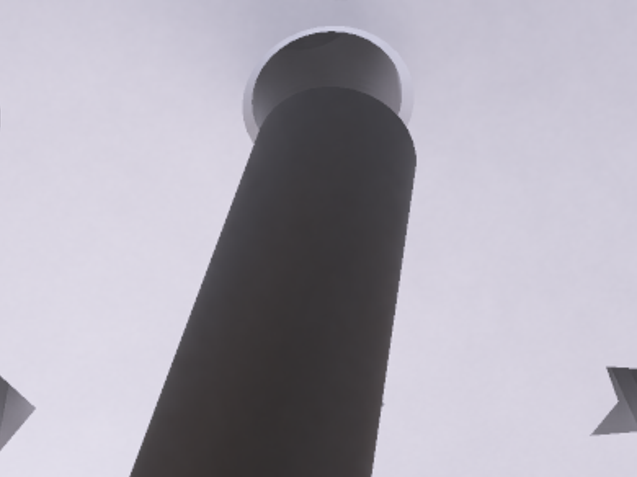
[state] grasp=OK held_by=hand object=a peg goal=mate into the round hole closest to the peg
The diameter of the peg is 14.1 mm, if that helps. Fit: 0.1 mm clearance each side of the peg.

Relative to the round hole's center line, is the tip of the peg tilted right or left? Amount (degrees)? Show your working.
Tip at x=337, y=147
30 mm back along its center line: x=281, y=363
If it were straight, that would be at x=386, y=369
The difference has a component of 101.2 px left
At about 14.8 px/mm, that's 101.2 / 14.8 = 6.8 mm
Its back end leans asin(6.8 / 30) = 13° that way, so its tip points right
Answer: 13° right
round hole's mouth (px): x=327, y=104
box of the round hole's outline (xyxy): [252, 36, 403, 169]
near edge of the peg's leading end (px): x=326, y=97
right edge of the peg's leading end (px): x=393, y=140
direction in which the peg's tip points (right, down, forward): [0.25, -0.53, 0.81]
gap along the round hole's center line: 8.2 mm
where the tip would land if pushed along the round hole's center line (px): x=327, y=104
